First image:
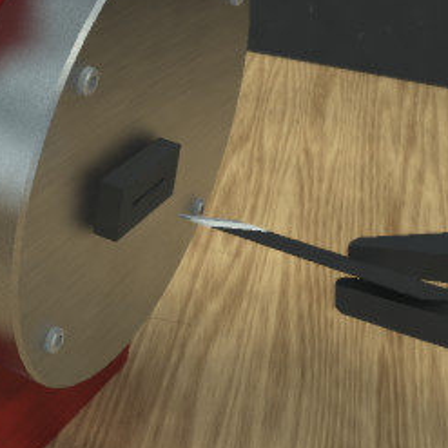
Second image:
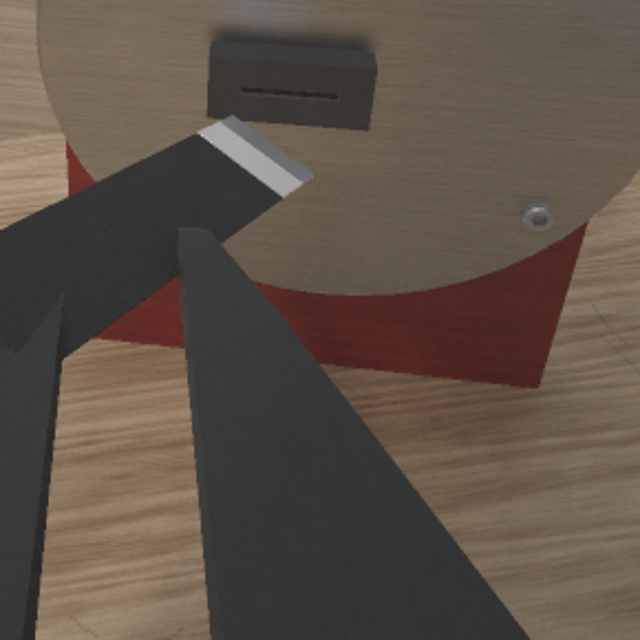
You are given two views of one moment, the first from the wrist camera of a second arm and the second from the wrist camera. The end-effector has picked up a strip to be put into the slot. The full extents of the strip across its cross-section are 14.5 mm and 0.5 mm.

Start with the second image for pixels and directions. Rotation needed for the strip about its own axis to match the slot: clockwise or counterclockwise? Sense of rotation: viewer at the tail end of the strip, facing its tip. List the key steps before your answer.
Across its tip, its midline runs from (232, 116) to (313, 174)
Matched to the slot, that would run from (228, 130) to (317, 160)
So it's rolled about 19° clockwise
Final answer: Counterclockwise
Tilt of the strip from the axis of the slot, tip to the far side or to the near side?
Far side
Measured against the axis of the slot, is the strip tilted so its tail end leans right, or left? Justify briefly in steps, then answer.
Tip at (271, 144)
50 mm back along its center line: (37, 285)
If it were straight, that would be at (270, 486)
The difference has a component of 231.0 px left
At about 10.64 px/mm, that's 231.0 / 10.64 = 21.7 mm
Its tail end leans asin(21.7 / 50) = 26° that way, so its tip points right
Final answer: Left
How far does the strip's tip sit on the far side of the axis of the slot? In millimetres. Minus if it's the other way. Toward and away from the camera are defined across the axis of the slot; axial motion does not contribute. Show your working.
The second image: tip at (271, 144), slot at (289, 94)
The first image: tip at (207, 218), slot at (149, 191)
Let g be the gap along the axis, d the offset away from the second image's camera, and s the offset to the right in the second image
s ≈ -2.7 mm
In the second image it looks 7.2 mm out along the axis: 0.56 g + 0.83 d + 0.01 s = 7.2
In the first image it looks 11.9 mm out along the axis: 0.94 g + 0.18 d + 0.28 s = 11.9
Solving: g = 13.5 mm, d = -0.4 mm
Final answer: -0.4
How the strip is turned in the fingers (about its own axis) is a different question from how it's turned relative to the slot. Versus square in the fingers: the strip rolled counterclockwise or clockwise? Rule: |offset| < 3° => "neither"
Clockwise
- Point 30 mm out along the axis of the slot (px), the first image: (293, 243)
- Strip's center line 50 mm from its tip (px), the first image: (414, 287)
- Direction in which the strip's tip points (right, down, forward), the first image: [-0.50, -0.14, 0.85]
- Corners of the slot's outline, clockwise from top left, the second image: (241, 88), (338, 95), (337, 100), (241, 93)
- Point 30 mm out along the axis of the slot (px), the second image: (293, 230)
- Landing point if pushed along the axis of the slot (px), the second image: (272, 91)
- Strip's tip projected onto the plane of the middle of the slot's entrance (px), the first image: (143, 195)
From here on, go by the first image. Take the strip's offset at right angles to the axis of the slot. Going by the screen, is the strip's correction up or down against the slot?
The correction is up on the screen.
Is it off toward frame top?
No
